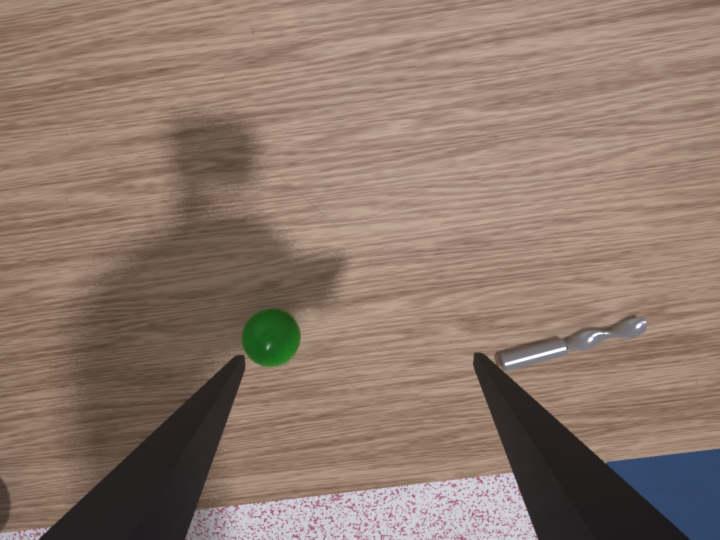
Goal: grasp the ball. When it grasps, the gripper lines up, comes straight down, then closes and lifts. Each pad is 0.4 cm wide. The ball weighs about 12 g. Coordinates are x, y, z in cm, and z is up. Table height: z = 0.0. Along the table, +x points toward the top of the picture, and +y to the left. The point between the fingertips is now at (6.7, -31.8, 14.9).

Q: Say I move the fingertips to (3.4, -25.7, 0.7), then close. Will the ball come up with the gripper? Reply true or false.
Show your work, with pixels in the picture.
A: Open fingertips: (200, 288) and (304, 287)
Their height above the table: 0.7 cm
Way in: clear.
Between the pads: nothing. They close 0.8 cm to the side of it.
Answer: false

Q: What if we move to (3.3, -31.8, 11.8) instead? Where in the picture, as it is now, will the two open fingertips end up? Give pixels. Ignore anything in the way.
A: (273, 404) and (444, 402)
